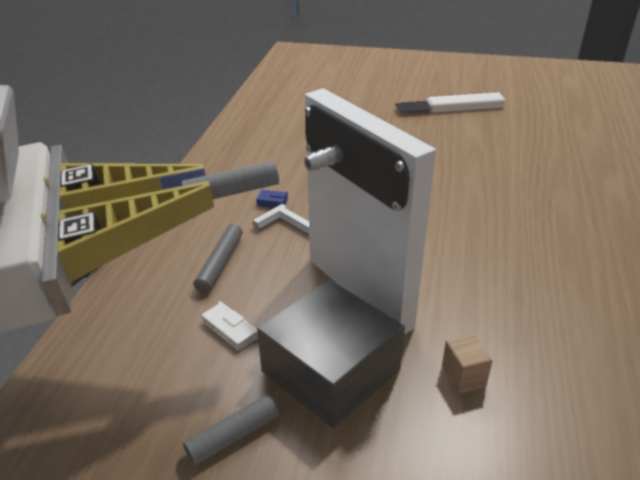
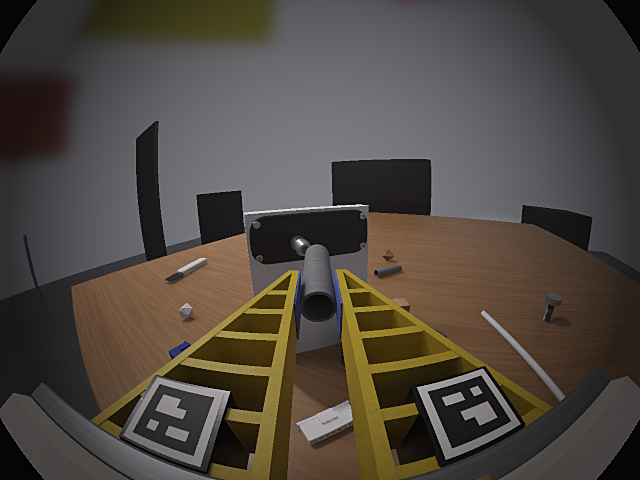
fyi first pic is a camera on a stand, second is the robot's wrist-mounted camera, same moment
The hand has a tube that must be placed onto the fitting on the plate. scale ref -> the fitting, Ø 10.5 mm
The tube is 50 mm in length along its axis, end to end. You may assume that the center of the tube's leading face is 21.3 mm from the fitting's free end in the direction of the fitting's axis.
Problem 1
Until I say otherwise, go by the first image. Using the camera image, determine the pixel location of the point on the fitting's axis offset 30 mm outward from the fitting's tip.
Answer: (262, 180)
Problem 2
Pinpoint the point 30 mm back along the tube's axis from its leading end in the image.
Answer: (222, 184)
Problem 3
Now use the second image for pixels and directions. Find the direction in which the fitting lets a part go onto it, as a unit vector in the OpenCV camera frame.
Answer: [-0.34, -0.20, 0.92]
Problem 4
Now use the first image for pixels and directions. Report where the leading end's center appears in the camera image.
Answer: (276, 172)
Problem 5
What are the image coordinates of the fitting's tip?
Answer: (308, 164)
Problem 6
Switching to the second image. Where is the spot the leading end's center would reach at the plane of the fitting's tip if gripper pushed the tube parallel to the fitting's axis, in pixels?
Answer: (306, 246)
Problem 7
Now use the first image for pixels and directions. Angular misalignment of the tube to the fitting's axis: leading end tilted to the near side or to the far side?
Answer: Near side
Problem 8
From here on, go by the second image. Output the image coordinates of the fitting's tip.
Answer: (305, 250)
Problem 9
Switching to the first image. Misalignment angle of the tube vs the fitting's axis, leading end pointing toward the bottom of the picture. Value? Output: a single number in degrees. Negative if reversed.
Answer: +7
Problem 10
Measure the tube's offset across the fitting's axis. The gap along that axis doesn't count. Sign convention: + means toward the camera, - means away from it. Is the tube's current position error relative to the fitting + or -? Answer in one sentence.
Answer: The error is +.
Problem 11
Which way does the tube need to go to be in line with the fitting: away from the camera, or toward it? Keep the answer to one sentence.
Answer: It needs to go away from the camera.
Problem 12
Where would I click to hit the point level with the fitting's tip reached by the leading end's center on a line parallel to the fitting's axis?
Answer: (308, 160)
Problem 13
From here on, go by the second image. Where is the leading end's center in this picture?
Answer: (317, 255)
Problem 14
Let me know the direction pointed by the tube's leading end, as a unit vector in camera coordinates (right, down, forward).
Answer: [-0.02, -0.28, 0.96]
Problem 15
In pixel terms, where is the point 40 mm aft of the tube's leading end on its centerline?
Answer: (317, 293)
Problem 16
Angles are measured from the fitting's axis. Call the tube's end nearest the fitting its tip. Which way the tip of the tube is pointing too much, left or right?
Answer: It points too much to the right.
